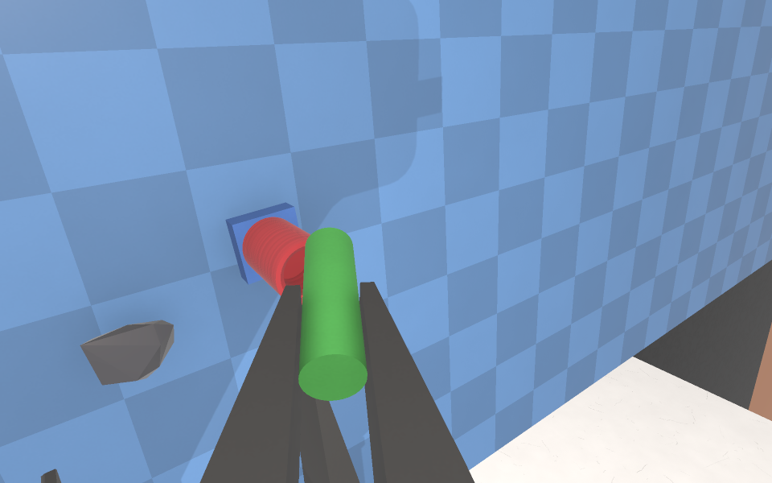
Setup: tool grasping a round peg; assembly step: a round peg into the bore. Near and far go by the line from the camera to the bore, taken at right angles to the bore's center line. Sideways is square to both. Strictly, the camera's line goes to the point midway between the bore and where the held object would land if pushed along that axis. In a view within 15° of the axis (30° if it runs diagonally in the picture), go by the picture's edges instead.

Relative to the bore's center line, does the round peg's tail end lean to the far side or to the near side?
near side

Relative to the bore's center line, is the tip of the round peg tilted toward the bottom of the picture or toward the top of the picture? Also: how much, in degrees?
up, 29°

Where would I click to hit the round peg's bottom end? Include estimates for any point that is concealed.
(329, 247)

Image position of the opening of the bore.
(309, 273)

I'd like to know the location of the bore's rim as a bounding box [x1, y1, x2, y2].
[285, 250, 330, 296]

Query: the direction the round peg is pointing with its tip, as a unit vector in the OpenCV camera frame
[-0.12, -0.54, 0.83]

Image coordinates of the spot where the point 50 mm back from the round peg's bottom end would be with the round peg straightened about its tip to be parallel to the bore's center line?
(430, 307)

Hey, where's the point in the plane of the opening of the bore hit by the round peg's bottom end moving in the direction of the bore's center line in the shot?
(319, 242)

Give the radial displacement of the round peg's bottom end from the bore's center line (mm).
11.0 mm
